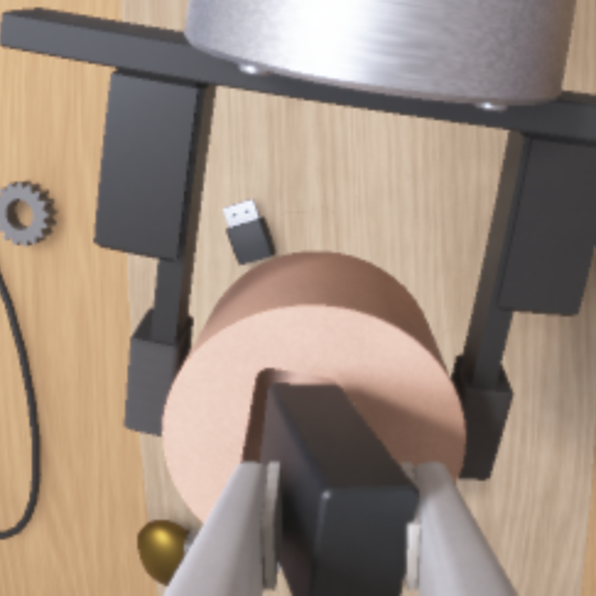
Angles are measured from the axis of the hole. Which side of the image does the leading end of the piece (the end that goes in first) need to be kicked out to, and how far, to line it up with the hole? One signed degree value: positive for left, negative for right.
-14°
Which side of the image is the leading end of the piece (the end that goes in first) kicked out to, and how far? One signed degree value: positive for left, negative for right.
14°
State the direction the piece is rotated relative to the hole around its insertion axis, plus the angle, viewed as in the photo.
counterclockwise, 4°
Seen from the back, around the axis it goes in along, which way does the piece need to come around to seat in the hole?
Clockwise
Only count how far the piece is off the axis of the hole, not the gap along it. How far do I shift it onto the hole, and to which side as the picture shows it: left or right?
2 mm to the left
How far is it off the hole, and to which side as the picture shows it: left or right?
2 mm to the right
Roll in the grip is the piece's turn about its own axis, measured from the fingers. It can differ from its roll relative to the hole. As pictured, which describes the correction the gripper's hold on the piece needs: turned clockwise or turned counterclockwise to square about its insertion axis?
It needs to be turned counterclockwise.
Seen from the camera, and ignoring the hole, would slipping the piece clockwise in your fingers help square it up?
No
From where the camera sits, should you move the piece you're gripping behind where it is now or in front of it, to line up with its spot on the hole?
Behind
